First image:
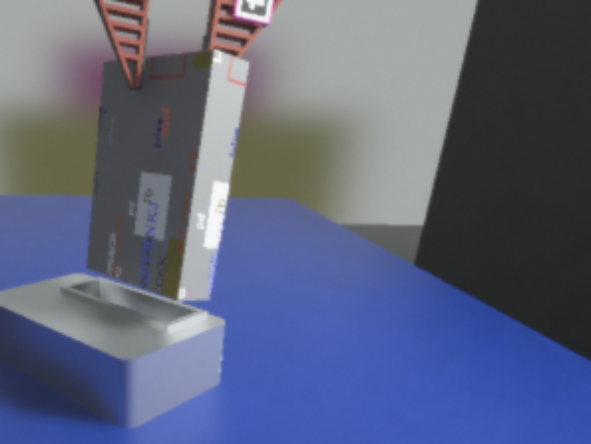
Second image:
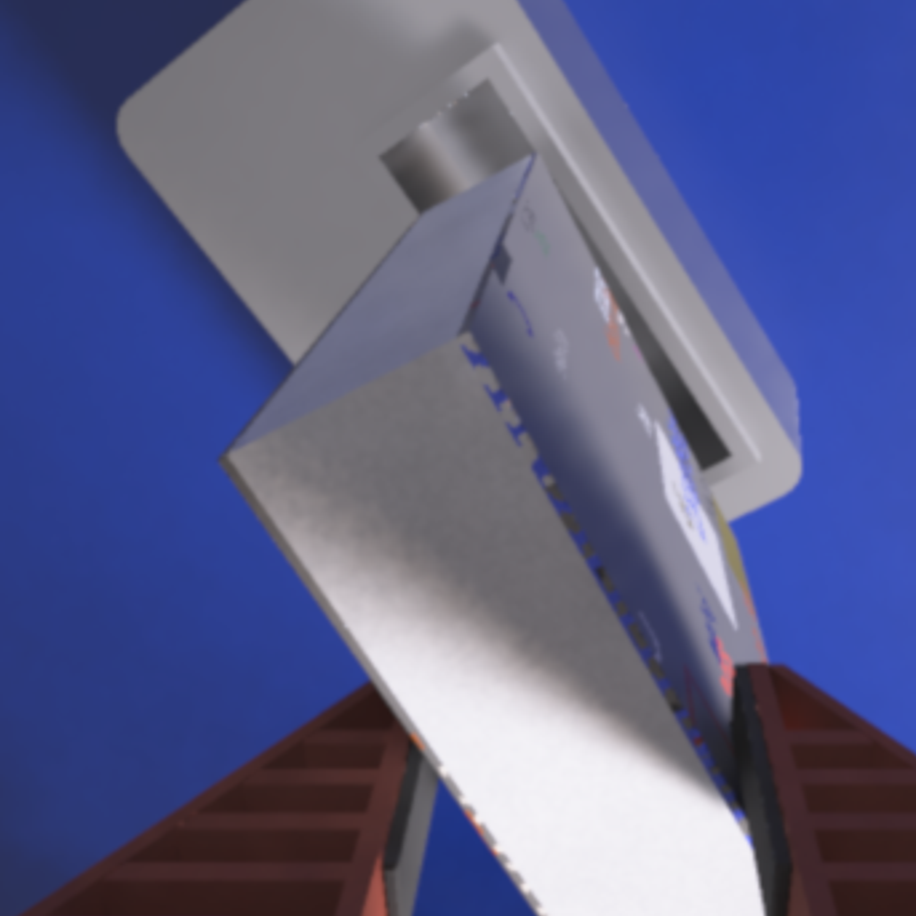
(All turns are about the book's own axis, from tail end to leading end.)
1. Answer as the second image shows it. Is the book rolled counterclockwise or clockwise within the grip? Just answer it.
counterclockwise
